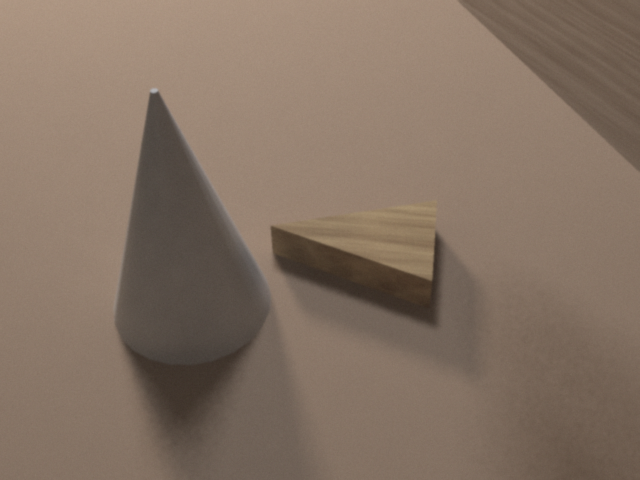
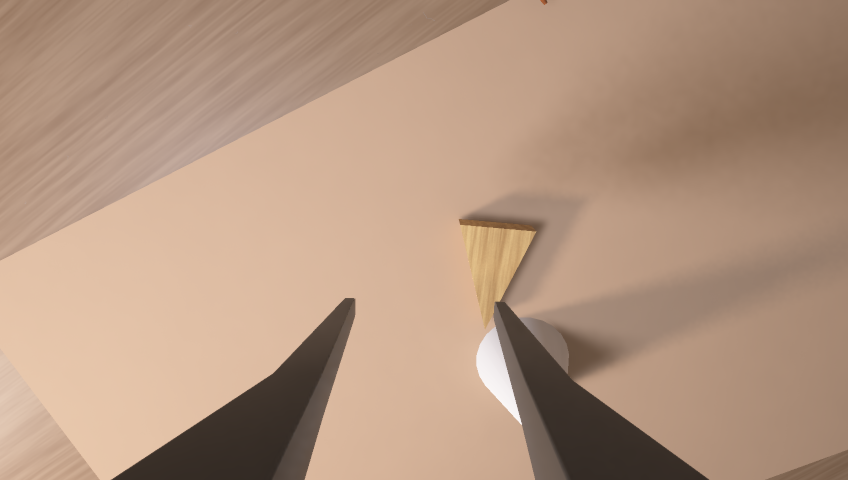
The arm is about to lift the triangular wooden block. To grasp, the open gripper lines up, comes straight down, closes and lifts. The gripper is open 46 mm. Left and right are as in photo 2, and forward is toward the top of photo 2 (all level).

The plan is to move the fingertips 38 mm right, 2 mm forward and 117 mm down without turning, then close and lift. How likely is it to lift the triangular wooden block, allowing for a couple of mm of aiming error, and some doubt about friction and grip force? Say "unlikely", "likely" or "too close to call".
too close to call
